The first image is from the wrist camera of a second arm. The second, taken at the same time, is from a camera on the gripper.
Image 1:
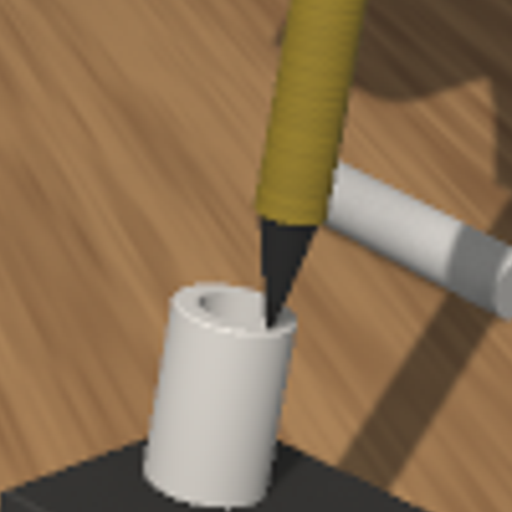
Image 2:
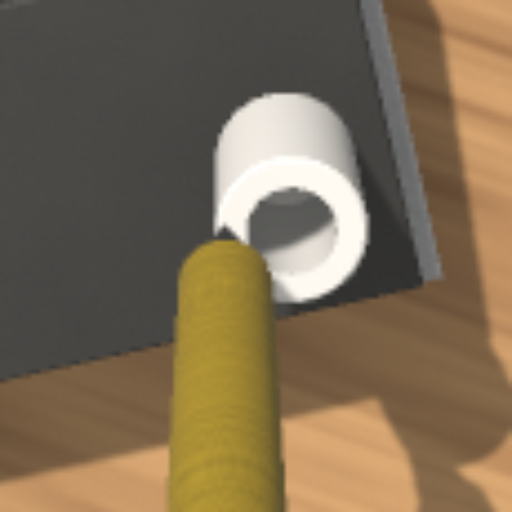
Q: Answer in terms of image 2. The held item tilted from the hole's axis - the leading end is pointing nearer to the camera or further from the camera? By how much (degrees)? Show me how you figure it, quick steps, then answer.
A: If it were straight, the held item would be seen about 20° from end-on
It's seen about 20° from end-on
Its back end leans 20 - 20 = 0°
So: 0°
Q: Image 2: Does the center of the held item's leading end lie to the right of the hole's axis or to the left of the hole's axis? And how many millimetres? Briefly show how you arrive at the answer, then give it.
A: Leading end at (225, 229), hole at (291, 231)
Gap along the axis ≈ 0.2 mm
Pushed straight in, it lands at (225, 229)
Its miss has a component of 66.1 px to the left
Scale that way ≈ 8.46 px/mm
Offset = 66.1 / 8.46 = 7.8 mm
So: Left, 7.8 mm
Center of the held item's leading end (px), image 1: (269, 328)
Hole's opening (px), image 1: (235, 307)
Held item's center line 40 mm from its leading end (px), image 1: (318, 54)
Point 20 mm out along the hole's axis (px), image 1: (258, 174)
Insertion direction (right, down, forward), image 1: [-0.15, 0.97, 0.19]
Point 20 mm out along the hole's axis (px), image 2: (298, 296)
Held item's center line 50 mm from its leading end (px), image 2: (226, 416)
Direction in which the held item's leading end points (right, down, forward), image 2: [-0.03, -0.17, 0.98]
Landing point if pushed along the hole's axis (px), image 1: (269, 329)
